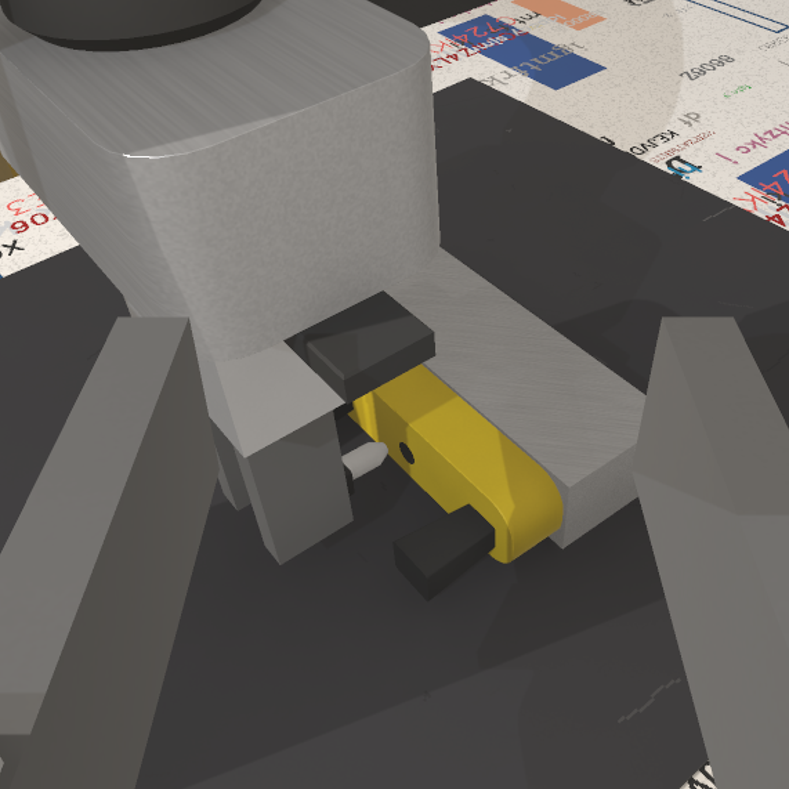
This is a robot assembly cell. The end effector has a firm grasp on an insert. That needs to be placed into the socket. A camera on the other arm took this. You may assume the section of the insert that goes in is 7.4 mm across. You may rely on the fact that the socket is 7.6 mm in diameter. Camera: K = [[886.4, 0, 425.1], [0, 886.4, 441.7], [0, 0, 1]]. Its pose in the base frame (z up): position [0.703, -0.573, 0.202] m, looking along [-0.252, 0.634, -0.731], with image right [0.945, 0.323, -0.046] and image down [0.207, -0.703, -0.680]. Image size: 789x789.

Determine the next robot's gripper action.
Shift the insert 0.46 cm down in the image and 0.60 cm away from the camera. Then push it straight in.
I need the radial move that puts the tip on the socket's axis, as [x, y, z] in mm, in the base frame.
[-0.1, 0.1, -7.6]
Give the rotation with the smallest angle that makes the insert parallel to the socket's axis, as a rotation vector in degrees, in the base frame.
[2, -1, 0]
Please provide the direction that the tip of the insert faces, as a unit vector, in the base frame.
[0.56, 0.83, -0.04]
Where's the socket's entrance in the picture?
(406, 453)
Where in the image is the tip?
(384, 447)
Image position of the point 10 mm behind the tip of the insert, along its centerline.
(356, 463)
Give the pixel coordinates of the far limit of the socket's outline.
(402, 455)
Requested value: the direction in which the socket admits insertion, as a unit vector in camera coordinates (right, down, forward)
[0.80, -0.47, 0.38]
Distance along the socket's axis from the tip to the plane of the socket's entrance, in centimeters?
0.74 cm
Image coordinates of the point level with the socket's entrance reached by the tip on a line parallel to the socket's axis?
(405, 436)
